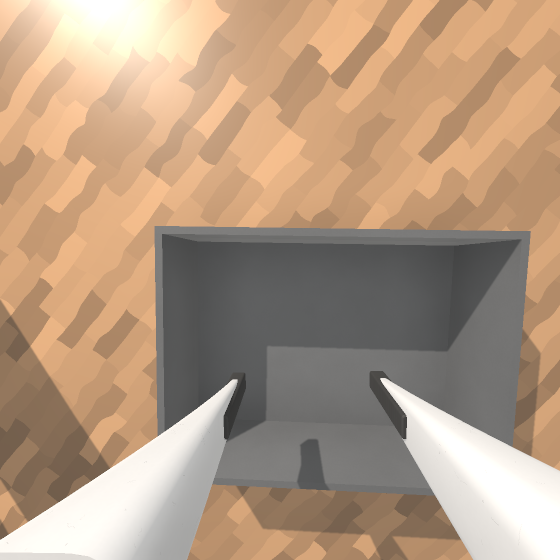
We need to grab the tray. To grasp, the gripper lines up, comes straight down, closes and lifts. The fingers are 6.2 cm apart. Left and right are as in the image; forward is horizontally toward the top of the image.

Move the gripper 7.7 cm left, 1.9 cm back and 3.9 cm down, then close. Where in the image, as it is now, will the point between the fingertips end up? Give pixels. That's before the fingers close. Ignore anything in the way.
(187, 379)

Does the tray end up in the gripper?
Yes.
